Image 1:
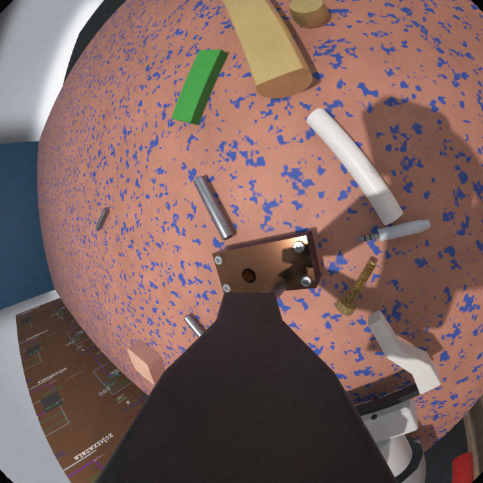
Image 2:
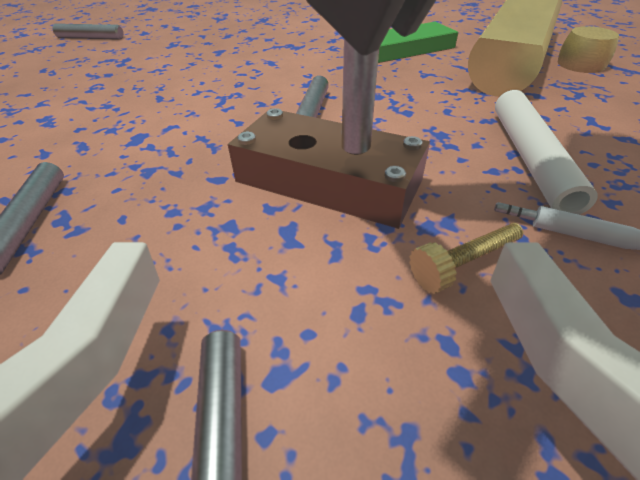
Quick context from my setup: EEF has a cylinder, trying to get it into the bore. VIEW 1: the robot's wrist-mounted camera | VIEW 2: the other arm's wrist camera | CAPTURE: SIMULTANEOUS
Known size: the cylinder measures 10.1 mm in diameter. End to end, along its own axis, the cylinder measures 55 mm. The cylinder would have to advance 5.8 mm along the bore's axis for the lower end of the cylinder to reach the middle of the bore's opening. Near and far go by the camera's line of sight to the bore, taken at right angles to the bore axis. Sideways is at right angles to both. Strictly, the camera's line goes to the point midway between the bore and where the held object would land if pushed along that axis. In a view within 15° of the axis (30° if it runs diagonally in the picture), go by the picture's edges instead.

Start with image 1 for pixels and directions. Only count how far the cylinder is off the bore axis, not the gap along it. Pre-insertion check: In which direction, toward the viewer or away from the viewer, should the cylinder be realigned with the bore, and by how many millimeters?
Away from the viewer, 17 mm

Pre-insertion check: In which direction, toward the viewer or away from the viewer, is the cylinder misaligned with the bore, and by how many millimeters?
Toward the viewer, 17 mm
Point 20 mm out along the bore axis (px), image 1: x=233, y=287
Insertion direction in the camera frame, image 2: [0.02, 0.71, 0.70]
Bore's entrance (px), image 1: x=248, y=275
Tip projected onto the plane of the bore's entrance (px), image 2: x=355, y=163
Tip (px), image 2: x=355, y=148

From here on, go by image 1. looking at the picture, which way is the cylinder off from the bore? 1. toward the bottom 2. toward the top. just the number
1

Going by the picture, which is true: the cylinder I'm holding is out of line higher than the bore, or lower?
lower
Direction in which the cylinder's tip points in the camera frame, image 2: [0.02, 0.71, 0.70]
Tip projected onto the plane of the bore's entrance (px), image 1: x=282, y=280
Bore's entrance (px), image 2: x=302, y=142
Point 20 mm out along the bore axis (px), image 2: x=299, y=91
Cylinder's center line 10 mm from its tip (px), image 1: x=274, y=290
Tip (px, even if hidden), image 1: x=279, y=283

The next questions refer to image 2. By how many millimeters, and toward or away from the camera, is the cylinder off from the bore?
15 mm toward the camera.

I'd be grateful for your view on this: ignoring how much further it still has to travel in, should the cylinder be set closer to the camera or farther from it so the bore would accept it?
farther
